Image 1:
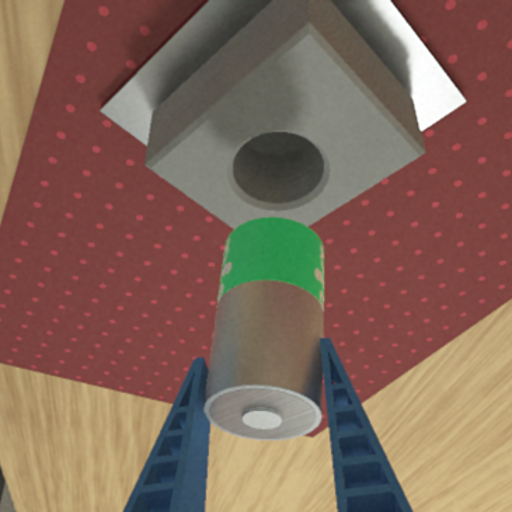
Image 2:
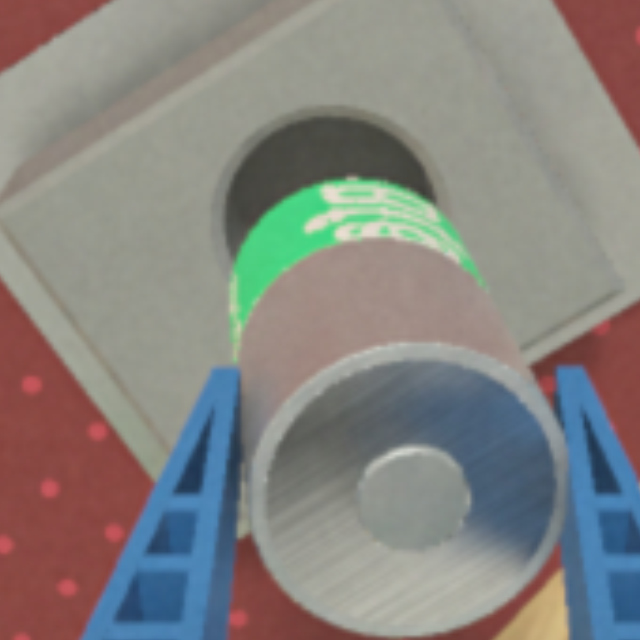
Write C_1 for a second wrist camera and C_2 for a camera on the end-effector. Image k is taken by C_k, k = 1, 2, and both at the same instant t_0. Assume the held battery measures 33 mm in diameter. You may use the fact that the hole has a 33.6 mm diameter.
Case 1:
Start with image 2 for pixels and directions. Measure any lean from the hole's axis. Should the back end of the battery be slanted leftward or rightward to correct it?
It should be slanted leftward.
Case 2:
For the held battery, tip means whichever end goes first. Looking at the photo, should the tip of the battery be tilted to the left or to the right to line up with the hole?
To the right.
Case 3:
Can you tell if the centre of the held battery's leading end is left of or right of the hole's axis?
right
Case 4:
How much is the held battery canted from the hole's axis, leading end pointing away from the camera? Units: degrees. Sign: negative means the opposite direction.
-2
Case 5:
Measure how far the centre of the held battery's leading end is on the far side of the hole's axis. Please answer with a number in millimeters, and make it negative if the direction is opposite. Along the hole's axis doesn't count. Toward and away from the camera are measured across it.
-0.2
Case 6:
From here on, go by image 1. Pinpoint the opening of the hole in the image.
(278, 173)
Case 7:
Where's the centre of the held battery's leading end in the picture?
(274, 252)
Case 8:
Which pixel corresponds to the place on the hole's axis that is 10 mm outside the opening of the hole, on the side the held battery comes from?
(278, 192)
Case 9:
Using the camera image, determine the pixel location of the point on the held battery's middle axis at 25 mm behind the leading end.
(270, 312)
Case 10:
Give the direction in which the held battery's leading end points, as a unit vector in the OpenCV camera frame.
[0.06, -0.83, 0.56]
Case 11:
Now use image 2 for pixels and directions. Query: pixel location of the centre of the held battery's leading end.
(352, 297)
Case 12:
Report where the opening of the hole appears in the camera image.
(331, 225)
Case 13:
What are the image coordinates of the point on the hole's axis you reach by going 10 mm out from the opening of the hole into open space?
(332, 243)
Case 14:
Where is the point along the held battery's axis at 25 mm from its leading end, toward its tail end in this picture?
(372, 365)
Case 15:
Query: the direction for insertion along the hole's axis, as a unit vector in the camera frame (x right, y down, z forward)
[-0.06, -0.34, 0.94]
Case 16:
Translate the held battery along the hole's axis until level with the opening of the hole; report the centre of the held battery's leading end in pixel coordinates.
(345, 223)
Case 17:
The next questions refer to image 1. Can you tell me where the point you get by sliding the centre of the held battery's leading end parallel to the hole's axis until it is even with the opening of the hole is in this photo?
(272, 174)
